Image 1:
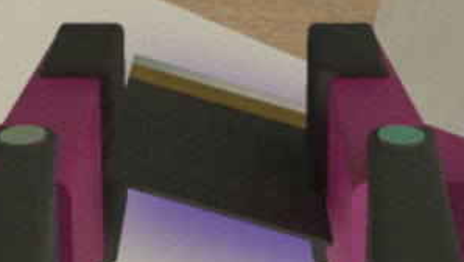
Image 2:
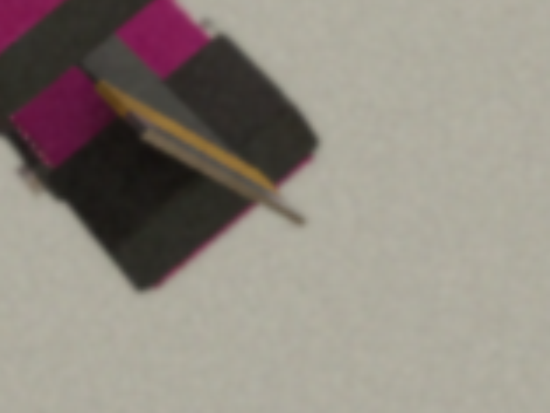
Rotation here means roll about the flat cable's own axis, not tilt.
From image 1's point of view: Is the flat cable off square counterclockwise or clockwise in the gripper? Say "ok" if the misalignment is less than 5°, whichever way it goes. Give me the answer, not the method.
clockwise
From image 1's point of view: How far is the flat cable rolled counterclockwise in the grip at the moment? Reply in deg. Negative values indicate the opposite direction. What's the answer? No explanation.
-17
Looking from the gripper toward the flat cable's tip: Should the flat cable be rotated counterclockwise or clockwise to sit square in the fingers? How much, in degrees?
counterclockwise, 17°
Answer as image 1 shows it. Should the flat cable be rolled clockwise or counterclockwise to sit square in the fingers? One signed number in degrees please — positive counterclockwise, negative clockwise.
17
